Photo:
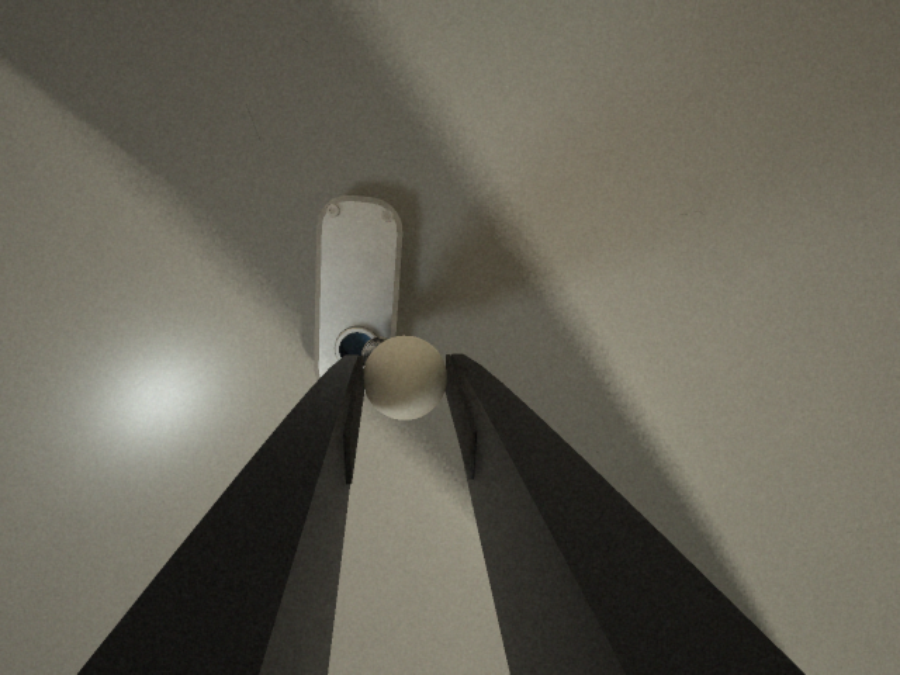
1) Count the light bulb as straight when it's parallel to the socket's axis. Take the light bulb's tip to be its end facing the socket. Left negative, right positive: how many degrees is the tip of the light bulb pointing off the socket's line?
-17°
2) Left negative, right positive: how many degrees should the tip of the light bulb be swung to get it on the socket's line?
17°
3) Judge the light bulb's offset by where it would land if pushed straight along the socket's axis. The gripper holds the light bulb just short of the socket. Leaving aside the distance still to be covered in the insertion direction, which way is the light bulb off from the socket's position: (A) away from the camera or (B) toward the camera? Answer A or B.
B
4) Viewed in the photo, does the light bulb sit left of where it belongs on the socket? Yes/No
No
